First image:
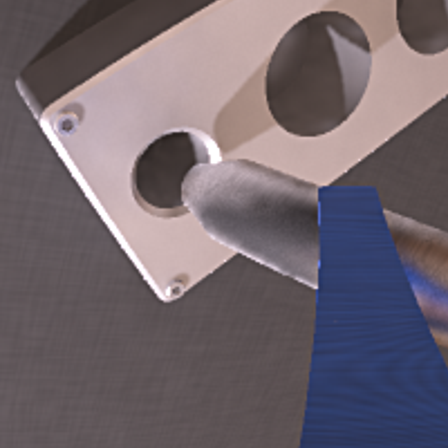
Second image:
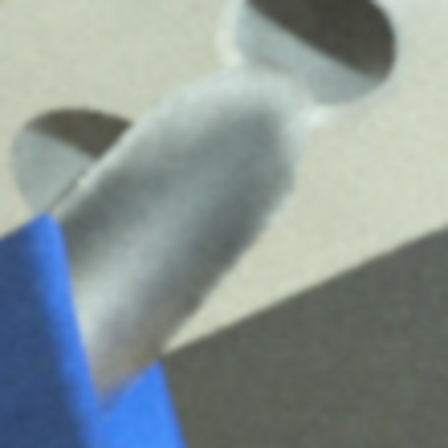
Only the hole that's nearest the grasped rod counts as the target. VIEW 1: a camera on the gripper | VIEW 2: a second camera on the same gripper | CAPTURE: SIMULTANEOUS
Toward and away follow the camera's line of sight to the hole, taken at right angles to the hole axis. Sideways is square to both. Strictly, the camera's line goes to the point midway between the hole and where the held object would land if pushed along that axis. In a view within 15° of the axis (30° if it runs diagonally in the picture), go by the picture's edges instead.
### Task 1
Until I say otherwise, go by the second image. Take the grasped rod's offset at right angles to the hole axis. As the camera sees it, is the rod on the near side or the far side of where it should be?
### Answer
the far side
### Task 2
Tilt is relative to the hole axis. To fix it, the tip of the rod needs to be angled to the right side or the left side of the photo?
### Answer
It needs to be angled to the left side.
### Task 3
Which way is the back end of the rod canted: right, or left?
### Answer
It's canted left.
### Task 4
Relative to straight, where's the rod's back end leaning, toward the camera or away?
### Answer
It's leaning away from the camera.
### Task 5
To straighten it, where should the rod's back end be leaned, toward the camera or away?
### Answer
It should be leaned toward the camera.
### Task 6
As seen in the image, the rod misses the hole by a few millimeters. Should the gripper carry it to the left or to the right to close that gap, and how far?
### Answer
To the right, 1.5 mm
